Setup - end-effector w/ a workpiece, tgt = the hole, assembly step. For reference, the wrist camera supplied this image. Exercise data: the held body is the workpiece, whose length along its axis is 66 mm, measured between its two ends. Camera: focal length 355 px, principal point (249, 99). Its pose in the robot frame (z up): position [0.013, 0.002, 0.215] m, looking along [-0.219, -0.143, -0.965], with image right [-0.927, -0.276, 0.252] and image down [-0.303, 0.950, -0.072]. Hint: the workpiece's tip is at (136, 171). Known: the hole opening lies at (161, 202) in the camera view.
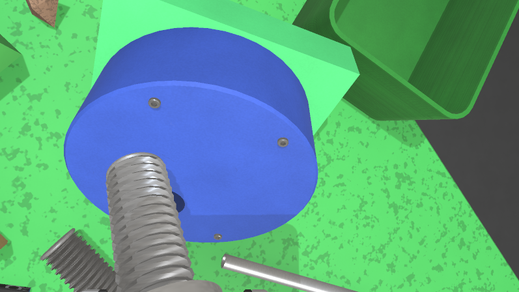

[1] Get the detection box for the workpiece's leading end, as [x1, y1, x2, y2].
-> [107, 152, 162, 189]
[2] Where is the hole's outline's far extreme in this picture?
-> (157, 214)
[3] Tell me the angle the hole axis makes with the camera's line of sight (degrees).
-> 58°
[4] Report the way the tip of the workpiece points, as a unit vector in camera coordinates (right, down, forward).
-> [-0.36, -0.60, 0.71]
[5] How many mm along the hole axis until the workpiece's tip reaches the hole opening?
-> 14.4 mm
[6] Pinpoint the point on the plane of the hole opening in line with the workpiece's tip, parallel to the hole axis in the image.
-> (146, 140)
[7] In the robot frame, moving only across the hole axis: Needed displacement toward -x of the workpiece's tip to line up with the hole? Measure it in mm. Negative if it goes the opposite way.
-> 14.1
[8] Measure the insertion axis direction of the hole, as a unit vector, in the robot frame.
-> [0.00, -0.73, -0.68]
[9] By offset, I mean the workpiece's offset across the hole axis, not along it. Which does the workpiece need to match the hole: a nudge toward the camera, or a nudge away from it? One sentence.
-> It needs a nudge away from the camera.
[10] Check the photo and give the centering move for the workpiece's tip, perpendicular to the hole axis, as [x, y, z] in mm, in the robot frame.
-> [-14.1, 25.6, -27.7]
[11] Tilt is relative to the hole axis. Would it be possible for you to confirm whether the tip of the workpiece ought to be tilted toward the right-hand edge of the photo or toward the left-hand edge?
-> It ought to be tilted toward the right-hand edge.
